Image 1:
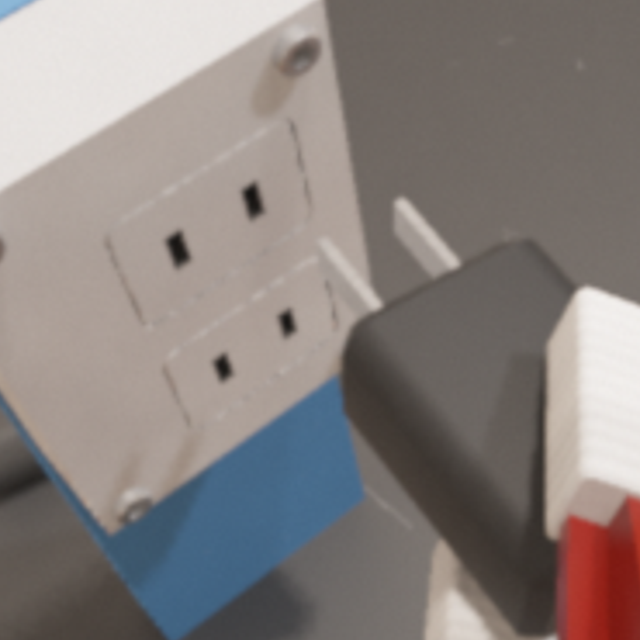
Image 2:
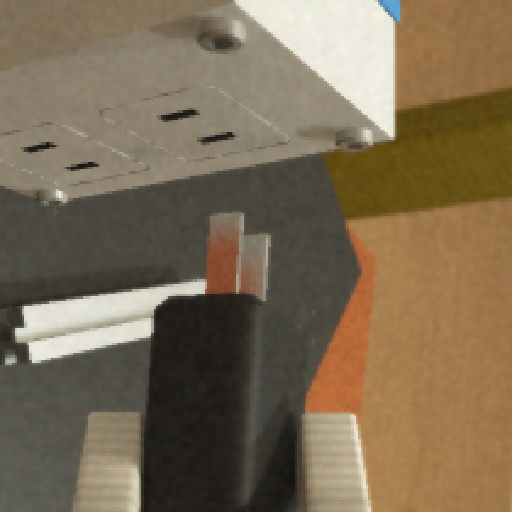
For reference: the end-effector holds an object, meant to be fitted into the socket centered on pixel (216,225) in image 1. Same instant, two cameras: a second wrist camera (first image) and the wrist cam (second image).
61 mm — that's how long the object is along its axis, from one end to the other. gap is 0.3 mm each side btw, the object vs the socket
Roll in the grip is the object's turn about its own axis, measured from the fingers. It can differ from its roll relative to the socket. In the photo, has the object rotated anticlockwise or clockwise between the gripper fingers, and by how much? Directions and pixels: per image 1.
It has rotated 25° anticlockwise between the fingers.
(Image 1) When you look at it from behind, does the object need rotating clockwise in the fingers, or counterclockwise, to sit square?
clockwise
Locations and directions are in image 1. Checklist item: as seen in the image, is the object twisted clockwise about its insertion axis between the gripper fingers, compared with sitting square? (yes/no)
No
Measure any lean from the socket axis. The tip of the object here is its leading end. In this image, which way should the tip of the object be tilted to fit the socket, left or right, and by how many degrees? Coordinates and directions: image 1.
Left, 4 degrees
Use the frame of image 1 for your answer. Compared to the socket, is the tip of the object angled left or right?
Right.
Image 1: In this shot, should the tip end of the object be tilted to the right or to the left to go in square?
It should be tilted to the left.
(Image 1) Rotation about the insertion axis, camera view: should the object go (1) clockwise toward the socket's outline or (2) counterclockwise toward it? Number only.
2
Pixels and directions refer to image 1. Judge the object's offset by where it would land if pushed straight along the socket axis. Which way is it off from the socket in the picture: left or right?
Right
